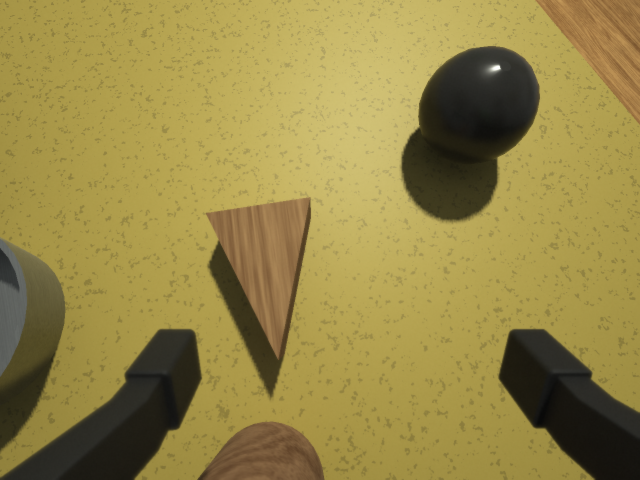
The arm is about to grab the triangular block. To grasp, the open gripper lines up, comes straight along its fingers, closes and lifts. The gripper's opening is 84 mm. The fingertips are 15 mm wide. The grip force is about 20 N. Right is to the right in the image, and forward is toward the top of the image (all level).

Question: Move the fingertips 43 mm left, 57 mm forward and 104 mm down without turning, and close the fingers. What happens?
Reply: It's held firmly, and lifts cleanly.

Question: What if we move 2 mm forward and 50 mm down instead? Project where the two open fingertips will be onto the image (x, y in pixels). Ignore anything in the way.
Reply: (240, 341) and (436, 340)

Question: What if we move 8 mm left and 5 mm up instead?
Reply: (163, 356) and (484, 356)

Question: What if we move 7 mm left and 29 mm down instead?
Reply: (207, 349) and (438, 348)

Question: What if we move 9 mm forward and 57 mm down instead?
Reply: (245, 324) and (429, 324)
